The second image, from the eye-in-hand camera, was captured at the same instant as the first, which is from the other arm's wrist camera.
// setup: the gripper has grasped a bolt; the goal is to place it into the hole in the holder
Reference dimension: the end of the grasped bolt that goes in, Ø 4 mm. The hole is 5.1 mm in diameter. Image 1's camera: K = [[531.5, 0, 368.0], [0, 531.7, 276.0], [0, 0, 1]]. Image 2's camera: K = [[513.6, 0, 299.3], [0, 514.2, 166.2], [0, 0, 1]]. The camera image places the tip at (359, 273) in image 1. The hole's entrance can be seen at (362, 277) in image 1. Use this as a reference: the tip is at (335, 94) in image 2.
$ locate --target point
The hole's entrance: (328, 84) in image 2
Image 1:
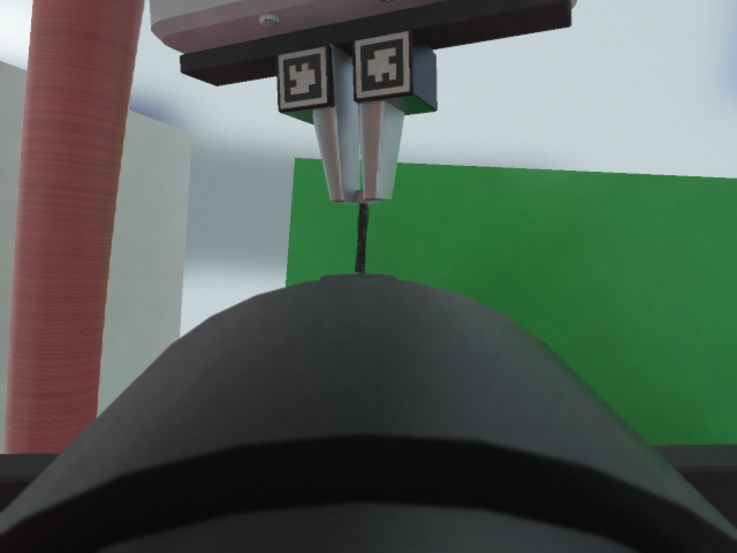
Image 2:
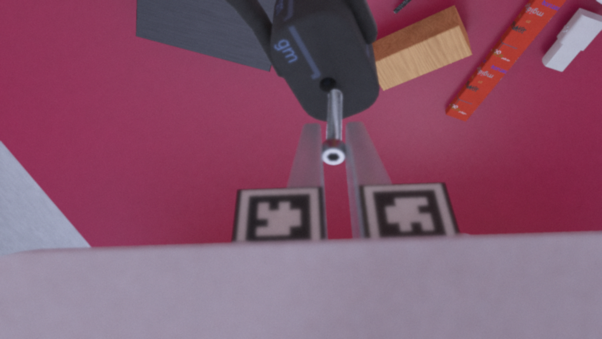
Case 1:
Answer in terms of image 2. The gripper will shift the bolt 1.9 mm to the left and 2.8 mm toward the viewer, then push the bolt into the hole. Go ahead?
No. Tilt the bolt's rear end 3 degrees to the right, pivoting on its tip. Then make that move, and push it straight in.
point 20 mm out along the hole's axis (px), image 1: (361, 209)
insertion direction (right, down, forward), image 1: [0.01, 1.00, 0.08]
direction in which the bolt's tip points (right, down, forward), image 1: [-0.06, 1.00, 0.07]
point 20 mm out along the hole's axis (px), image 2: (330, 131)
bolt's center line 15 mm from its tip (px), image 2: (334, 130)
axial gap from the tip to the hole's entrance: 1.0 mm
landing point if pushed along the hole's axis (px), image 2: (335, 92)
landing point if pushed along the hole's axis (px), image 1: (359, 276)
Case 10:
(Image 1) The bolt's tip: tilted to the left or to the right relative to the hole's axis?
left
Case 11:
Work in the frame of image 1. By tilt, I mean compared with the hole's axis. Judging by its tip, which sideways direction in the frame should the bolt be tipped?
Right
